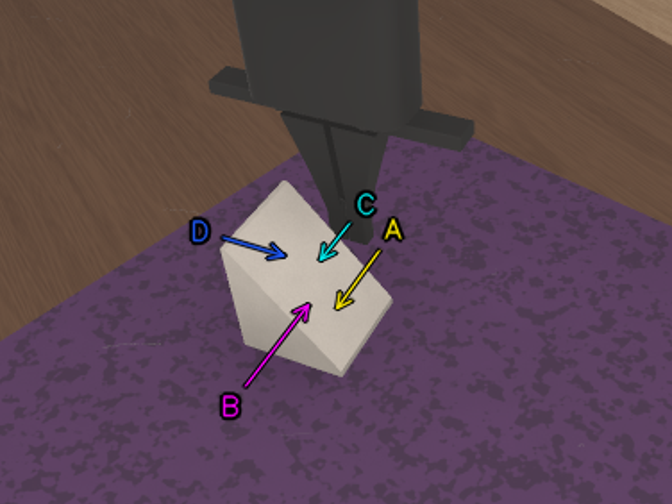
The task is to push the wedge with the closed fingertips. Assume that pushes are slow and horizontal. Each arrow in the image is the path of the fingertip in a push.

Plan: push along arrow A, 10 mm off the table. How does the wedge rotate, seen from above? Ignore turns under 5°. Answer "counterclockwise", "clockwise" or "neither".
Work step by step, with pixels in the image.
The push goes from [379, 250] to [337, 308].
In the image, it goes mostly down.
The center of mass is at [300, 287]. Projected to the push's height, it's at [302, 300].
The push's line passes right of the center of mass.
Pushing down, right of the center of mass, turns it clockwise.
Answer: clockwise
